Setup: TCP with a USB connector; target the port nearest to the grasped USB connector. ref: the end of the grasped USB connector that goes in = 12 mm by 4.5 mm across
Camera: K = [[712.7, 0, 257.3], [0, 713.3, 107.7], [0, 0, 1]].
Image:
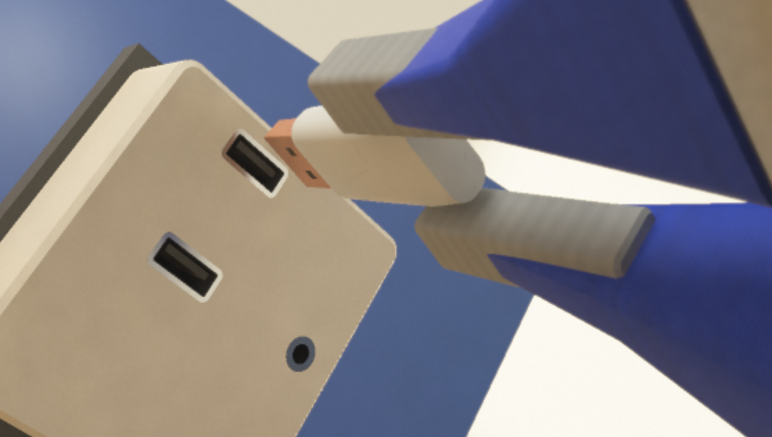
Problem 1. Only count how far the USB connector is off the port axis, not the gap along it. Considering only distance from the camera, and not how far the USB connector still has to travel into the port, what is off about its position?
It is too far from the camera

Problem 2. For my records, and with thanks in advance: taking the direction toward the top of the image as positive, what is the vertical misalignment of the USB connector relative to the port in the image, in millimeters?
+2 mm

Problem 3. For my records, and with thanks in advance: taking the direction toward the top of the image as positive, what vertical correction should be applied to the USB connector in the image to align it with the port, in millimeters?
-2 mm

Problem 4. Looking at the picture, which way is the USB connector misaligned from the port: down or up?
Up

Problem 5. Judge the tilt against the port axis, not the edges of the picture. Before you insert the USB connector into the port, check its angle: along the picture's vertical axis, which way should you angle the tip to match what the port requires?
Up

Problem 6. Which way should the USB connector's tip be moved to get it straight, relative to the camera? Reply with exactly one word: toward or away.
toward

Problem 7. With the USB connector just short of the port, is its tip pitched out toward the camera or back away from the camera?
Back away from the camera

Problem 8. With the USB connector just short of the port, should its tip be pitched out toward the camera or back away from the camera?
Out toward the camera

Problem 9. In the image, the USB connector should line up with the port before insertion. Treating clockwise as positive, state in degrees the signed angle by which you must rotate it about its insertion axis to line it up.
-8°
